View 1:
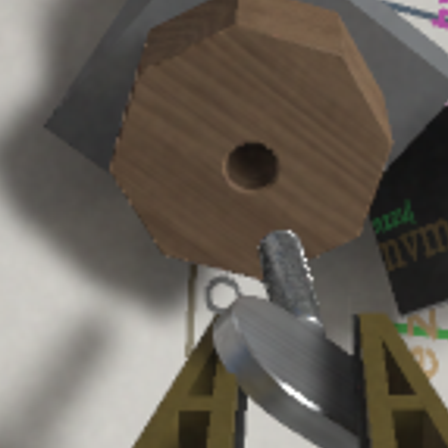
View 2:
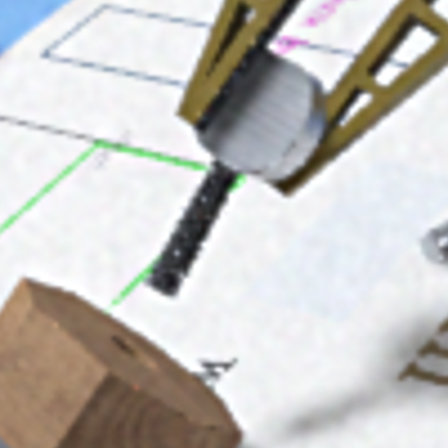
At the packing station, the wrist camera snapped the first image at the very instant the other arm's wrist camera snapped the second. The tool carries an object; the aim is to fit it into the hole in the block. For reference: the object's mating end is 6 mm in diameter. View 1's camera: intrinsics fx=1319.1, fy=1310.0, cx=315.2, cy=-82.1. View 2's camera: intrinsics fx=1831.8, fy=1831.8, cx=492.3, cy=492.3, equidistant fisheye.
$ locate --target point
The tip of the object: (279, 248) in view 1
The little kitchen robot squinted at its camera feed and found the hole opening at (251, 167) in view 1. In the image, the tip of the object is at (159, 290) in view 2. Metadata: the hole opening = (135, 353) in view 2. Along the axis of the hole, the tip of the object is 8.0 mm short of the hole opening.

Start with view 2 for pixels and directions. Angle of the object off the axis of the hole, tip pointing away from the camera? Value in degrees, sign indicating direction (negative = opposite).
-1

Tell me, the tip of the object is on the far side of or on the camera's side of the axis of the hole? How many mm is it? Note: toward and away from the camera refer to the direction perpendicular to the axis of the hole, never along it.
8.4 mm to the far side

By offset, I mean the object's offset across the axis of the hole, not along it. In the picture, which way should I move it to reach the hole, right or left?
right

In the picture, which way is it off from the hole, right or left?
left

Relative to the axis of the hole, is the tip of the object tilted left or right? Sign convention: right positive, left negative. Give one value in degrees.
6

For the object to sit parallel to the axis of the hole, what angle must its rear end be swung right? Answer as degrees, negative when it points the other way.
6
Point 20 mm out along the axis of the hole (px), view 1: (249, 241)
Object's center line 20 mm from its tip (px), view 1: (299, 333)
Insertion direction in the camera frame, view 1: [-0.03, -0.27, 0.96]
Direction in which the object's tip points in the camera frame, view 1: [-0.14, -0.26, 0.95]
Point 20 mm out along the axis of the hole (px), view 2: (216, 237)
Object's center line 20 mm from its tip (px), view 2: (225, 169)
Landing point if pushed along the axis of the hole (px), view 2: (127, 335)
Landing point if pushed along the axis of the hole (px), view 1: (279, 219)
